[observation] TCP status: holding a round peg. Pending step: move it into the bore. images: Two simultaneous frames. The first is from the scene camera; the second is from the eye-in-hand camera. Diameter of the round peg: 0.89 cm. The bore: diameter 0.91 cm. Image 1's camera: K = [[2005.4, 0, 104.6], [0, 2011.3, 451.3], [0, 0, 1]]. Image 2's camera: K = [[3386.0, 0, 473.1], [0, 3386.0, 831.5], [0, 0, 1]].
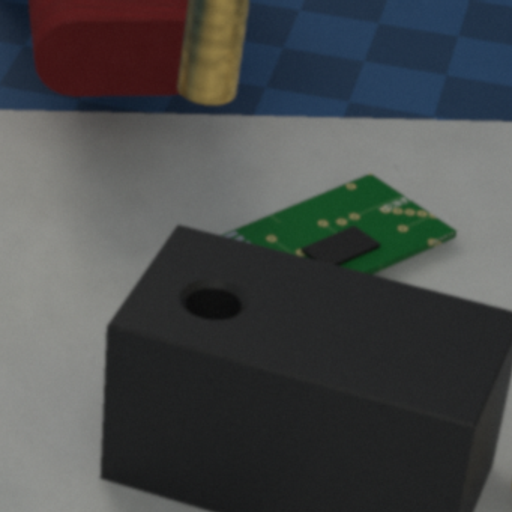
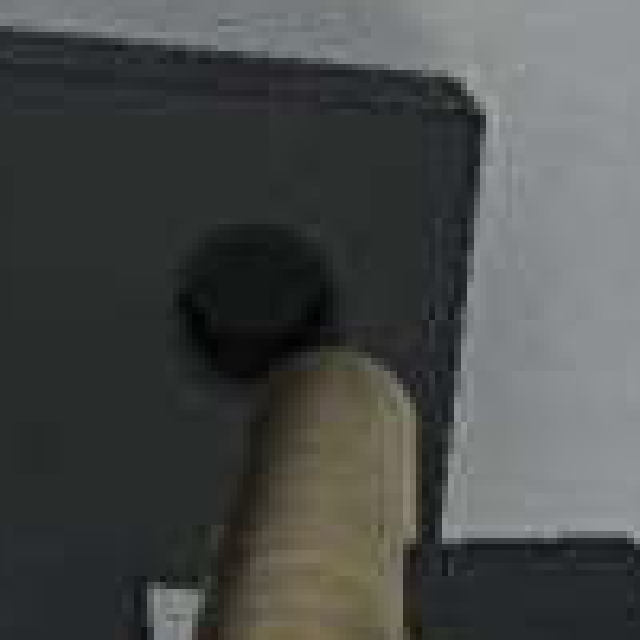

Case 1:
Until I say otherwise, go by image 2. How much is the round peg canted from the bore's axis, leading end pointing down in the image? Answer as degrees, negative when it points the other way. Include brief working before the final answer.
Leading end at (331, 432)
30 mm back along its center line: (314, 568)
If it were straight, that would be at (348, 554)
The difference has a component of 14.2 px down in the image
At about 22.56 px/mm, that's 14.2 / 22.56 = 0.6 mm
Its rear end leans asin(0.6 / 30) = 1° that way, so its leading end points up in the image
Final answer: -1

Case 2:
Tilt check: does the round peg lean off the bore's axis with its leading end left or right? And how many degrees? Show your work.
Leading end at (331, 432)
30 mm back along its center line: (314, 568)
If it were straight, that would be at (348, 554)
The difference has a component of 34.2 px left
At about 23.03 px/mm, that's 34.2 / 23.03 = 1.5 mm
Its rear end leans asin(1.5 / 30) = 3° that way, so its leading end points right
Final answer: right, 3 degrees

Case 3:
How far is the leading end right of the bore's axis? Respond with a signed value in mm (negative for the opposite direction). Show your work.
Leading end at (331, 432), bore at (253, 313)
Gap along the axis ≈ 37.3 mm
Pushed straight in, it lands at (316, 326)
Its miss has a component of 62.9 px right
Scale that way ≈ 16.06 px/mm
Offset = 62.9 / 16.06 = 3.9 mm
Final answer: 3.9
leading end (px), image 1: (206, 89)
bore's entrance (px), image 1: (213, 299)
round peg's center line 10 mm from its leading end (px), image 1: (214, 29)
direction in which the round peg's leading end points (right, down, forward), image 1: [-0.09, 0.76, 0.64]
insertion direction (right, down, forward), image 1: [-0.03, 0.76, 0.65]
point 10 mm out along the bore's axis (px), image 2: (254, 337)
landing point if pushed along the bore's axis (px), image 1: (191, 291)

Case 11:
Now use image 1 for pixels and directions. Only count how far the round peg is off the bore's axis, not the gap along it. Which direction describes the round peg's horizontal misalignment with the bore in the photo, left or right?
Left
